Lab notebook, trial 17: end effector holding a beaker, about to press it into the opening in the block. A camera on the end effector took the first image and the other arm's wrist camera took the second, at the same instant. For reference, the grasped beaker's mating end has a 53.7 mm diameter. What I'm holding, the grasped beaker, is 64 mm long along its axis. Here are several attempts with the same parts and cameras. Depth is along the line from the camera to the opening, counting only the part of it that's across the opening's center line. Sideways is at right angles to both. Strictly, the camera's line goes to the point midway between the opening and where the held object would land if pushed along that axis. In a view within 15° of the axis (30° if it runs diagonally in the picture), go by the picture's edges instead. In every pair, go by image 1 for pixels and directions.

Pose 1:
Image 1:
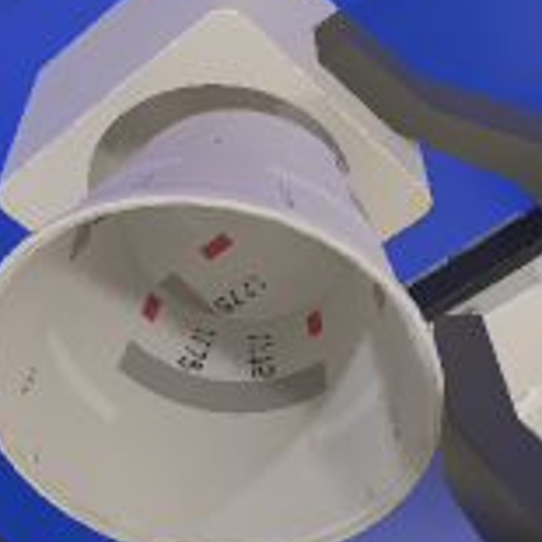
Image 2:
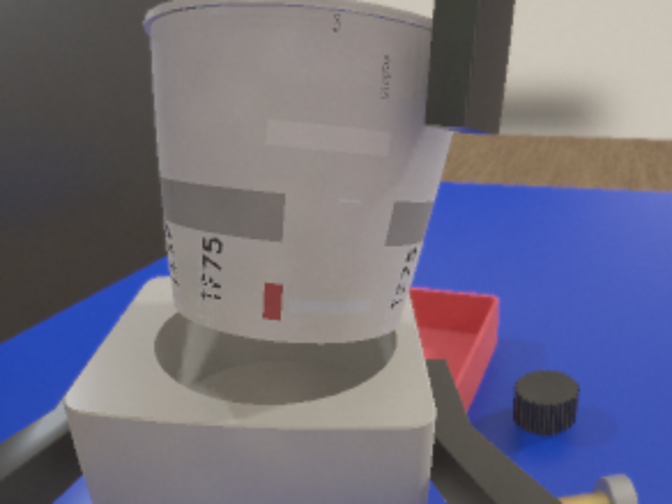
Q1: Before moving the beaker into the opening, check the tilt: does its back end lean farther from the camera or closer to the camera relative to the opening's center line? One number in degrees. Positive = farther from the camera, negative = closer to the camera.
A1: -12.8

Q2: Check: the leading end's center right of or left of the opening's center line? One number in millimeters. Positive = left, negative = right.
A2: -5.0

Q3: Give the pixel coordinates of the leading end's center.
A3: [240, 221]

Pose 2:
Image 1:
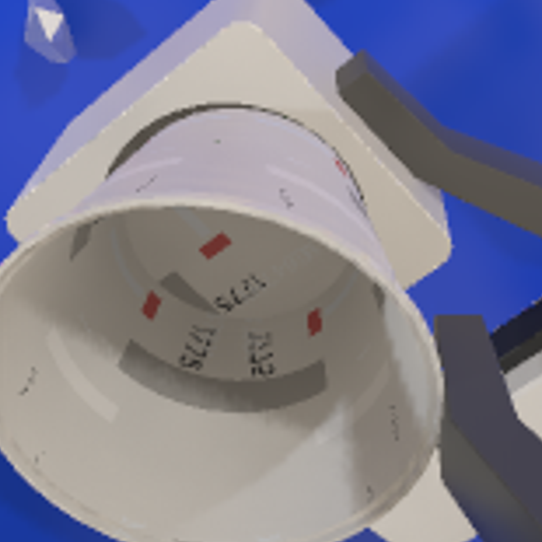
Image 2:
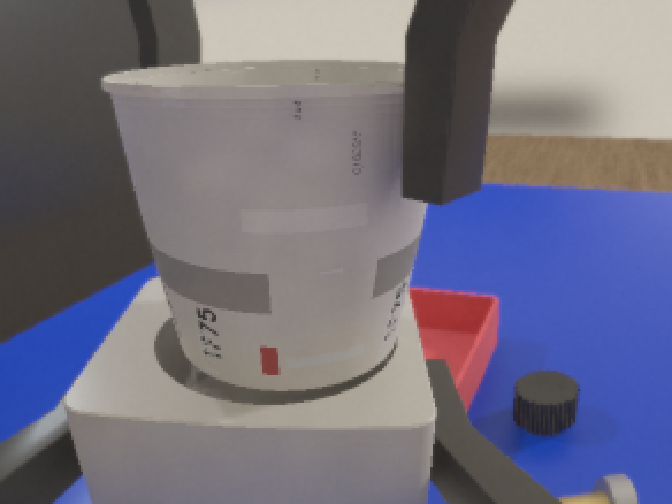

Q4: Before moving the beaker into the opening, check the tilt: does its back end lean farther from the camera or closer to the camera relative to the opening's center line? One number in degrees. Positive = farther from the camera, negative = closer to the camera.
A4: 0.0

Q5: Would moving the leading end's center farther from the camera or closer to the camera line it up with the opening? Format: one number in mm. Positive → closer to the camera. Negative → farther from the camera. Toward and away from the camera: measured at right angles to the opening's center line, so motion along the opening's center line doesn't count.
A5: -3.0

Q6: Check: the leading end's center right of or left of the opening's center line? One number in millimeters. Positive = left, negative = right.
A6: -1.4

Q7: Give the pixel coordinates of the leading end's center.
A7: [239, 220]

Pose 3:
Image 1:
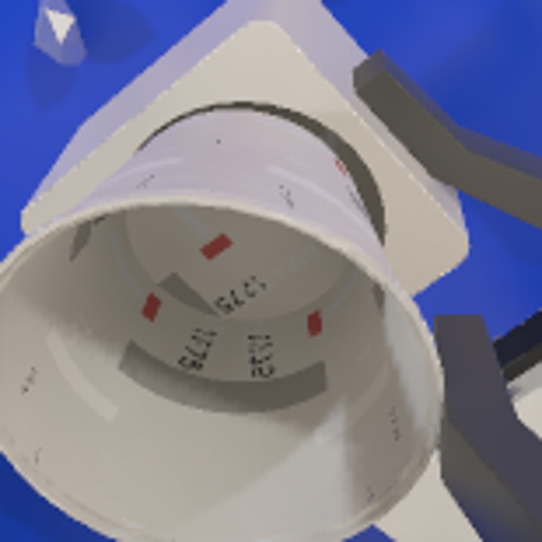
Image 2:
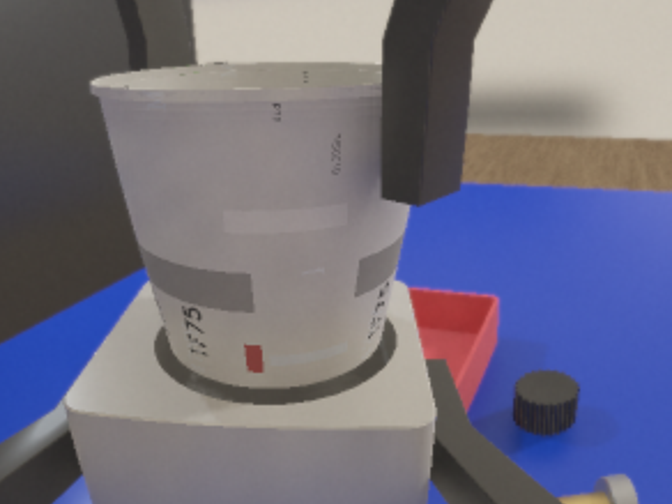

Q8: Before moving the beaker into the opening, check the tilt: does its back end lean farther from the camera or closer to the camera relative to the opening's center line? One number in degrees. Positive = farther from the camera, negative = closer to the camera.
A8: 0.1

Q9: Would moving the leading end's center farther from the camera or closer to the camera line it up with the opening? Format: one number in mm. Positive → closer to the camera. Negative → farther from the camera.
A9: -1.4

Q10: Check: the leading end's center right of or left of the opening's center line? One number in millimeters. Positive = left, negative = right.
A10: 2.2

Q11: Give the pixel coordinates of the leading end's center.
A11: [240, 221]

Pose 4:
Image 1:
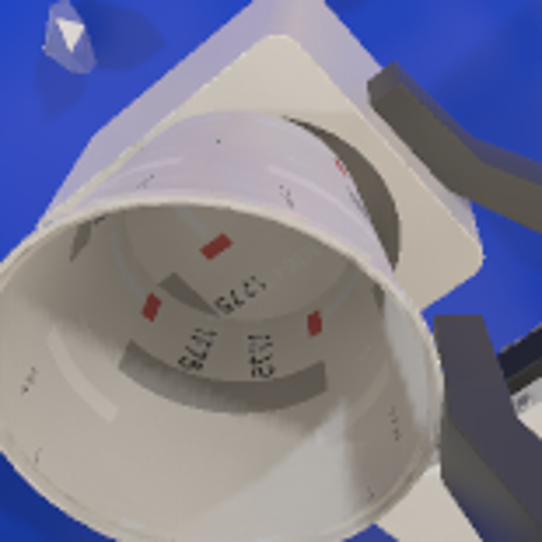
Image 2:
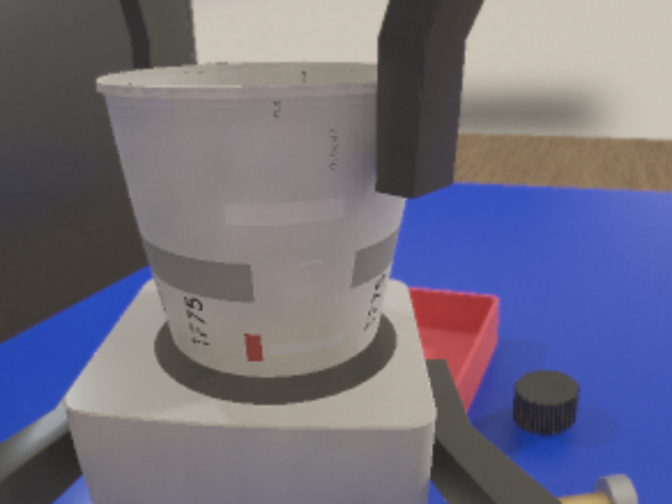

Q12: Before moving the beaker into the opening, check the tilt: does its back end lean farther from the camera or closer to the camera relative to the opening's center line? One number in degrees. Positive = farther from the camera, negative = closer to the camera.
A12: 0.0

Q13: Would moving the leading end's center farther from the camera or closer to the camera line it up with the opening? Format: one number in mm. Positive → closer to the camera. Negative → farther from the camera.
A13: -3.7

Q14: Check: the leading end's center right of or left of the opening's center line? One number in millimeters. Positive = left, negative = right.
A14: 6.1

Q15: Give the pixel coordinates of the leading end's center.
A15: [240, 221]

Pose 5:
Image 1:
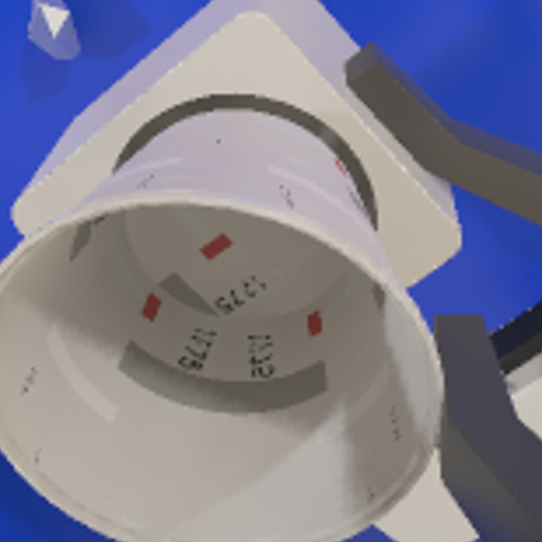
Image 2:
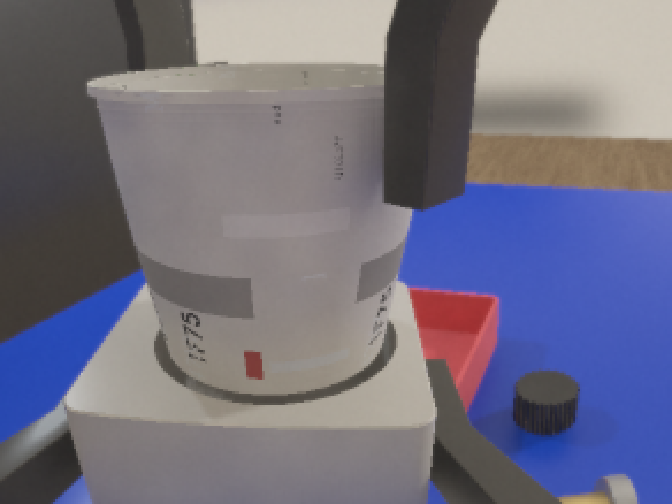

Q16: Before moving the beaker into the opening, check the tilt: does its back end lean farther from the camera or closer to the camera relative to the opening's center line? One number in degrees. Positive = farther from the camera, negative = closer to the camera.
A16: 0.0

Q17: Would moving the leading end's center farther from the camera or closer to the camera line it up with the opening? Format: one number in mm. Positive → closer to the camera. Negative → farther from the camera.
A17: 0.0

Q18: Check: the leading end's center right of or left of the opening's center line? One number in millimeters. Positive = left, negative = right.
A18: 0.0

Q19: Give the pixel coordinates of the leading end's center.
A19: [240, 221]

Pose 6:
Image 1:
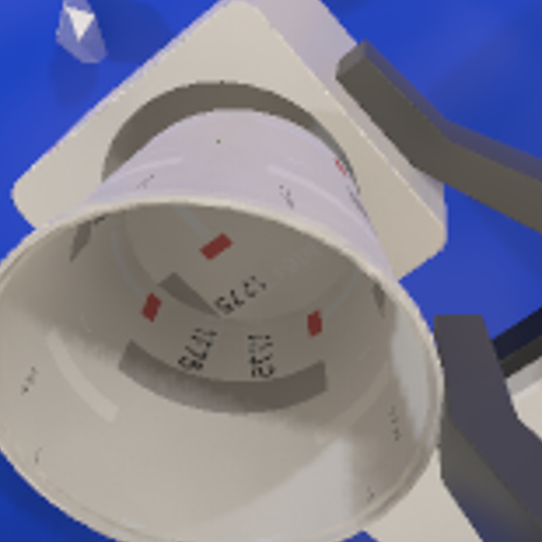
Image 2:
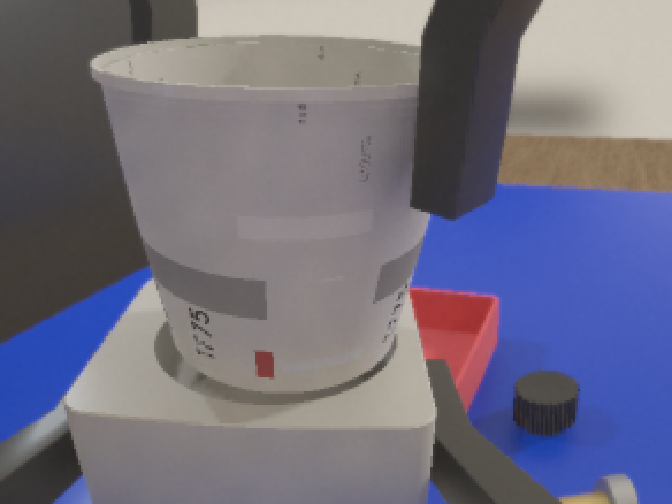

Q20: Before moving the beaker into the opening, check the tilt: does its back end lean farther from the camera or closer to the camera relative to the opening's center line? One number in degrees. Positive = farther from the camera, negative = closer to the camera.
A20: 0.4

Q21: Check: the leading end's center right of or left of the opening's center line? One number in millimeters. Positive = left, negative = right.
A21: -3.7

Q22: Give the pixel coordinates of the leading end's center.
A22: [240, 221]
